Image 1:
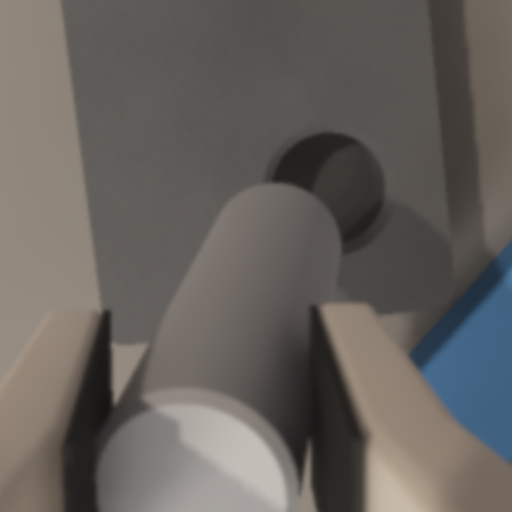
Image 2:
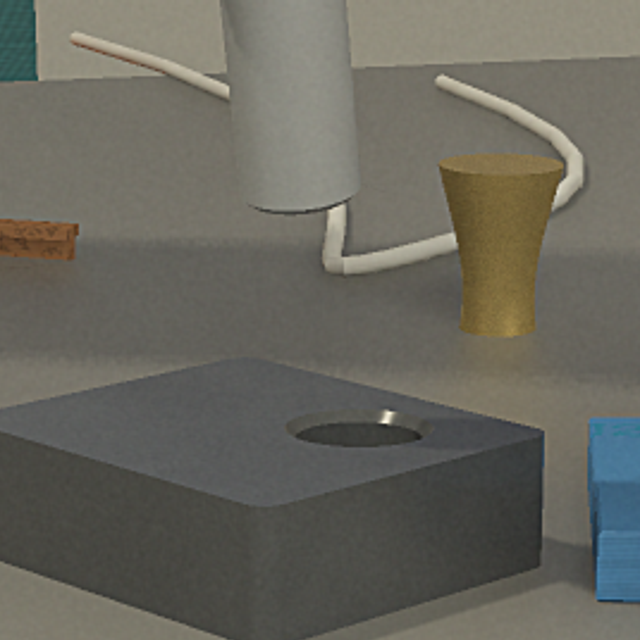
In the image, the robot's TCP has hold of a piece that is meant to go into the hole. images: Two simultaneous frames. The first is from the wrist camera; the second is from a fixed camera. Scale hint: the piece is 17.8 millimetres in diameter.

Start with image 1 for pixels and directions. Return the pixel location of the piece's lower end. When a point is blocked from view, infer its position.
(276, 243)
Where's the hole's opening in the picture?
(329, 190)
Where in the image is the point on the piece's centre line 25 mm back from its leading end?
(254, 309)
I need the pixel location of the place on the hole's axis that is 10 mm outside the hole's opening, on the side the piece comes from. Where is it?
(336, 202)
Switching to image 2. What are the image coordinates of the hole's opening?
(358, 427)
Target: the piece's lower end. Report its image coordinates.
(301, 195)
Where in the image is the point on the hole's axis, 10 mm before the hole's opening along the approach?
(359, 363)
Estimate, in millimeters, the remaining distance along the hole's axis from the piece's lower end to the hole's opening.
36.8 mm
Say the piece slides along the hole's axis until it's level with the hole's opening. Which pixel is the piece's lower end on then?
(302, 440)
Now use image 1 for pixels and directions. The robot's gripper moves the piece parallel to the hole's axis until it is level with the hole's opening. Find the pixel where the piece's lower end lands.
(262, 194)
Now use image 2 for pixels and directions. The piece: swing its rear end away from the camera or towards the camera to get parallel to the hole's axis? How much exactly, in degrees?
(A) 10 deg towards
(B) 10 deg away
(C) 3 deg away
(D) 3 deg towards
B
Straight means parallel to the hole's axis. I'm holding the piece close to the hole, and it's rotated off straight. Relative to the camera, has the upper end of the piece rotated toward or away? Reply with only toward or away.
toward
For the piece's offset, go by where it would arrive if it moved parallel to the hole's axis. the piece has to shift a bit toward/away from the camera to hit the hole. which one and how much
away, 7.4 mm
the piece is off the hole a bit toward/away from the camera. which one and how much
toward, 7.4 mm
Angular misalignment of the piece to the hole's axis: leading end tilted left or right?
Right
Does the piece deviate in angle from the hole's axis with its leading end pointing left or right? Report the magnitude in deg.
5 deg right
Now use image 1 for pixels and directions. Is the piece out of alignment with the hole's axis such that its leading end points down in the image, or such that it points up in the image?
Up
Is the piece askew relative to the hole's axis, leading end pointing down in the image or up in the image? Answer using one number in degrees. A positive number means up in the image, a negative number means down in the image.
5
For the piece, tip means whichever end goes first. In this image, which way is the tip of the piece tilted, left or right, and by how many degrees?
Right, 10 degrees
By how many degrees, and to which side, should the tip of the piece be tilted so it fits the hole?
10° to the left
